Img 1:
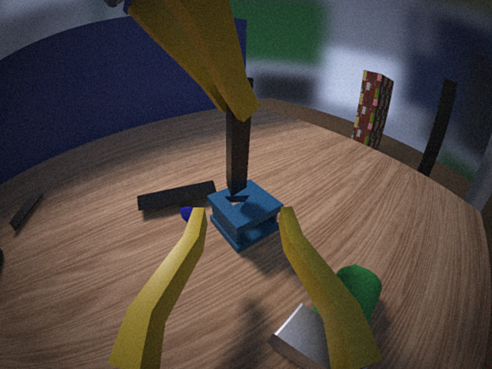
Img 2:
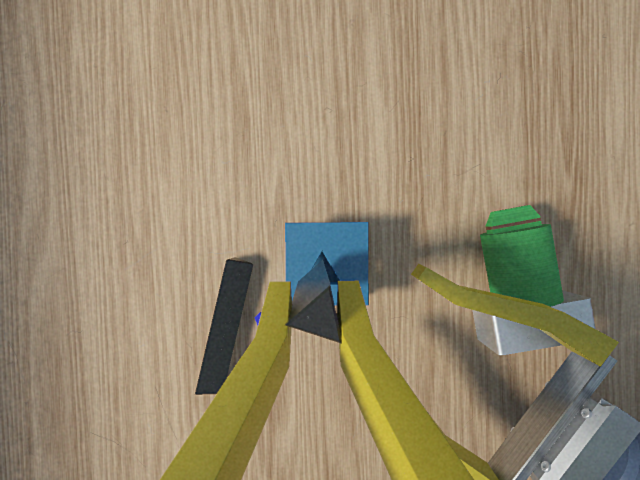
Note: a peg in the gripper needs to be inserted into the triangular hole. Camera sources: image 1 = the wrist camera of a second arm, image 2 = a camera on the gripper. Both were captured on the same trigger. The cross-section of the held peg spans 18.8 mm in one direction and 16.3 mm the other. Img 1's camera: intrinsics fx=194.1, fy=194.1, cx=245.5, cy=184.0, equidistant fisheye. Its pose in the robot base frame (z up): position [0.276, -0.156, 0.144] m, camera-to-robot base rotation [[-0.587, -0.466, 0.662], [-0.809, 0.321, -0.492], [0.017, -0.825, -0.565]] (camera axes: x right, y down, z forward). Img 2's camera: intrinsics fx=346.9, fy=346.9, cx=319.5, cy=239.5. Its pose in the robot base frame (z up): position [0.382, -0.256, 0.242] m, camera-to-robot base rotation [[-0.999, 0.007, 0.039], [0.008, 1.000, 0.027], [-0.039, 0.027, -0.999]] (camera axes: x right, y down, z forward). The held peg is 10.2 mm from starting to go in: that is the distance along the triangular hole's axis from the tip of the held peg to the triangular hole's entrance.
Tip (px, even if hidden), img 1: [234, 190]
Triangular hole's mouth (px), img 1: [237, 200]
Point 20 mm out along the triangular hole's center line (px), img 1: [237, 181]
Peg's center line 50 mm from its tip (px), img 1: [235, 136]
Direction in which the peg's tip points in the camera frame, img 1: [-0.05, 0.80, 0.60]
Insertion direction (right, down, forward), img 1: [-0.02, 0.82, 0.57]
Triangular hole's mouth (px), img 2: [322, 273]
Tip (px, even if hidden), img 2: [316, 277]
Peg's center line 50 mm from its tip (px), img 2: [317, 293]
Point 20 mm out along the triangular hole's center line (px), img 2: [321, 277]
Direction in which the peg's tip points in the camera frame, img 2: [-0.02, -0.03, 1.00]
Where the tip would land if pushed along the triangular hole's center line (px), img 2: [317, 274]
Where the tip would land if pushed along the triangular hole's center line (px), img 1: [234, 199]
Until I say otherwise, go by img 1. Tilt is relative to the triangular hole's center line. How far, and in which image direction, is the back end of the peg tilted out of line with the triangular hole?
2° to the right
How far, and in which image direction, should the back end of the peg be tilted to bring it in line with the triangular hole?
2° to the left
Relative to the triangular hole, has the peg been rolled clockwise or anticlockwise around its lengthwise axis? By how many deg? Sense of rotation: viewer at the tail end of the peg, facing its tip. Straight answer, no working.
Clockwise, 19°
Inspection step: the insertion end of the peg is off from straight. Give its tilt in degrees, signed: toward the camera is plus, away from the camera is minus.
-3°
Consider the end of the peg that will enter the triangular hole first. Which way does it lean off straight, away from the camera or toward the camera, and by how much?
Away from the camera, 3°
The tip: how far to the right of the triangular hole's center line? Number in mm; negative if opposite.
-2.5
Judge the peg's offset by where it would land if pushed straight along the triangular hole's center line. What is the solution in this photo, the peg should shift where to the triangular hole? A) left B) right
B
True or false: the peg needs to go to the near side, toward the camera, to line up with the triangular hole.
True
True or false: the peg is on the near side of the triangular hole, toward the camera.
False
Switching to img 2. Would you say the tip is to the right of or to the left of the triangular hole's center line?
Left
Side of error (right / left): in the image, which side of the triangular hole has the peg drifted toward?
Left
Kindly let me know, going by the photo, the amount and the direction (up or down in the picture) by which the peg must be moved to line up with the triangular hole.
Up, 1.0 mm
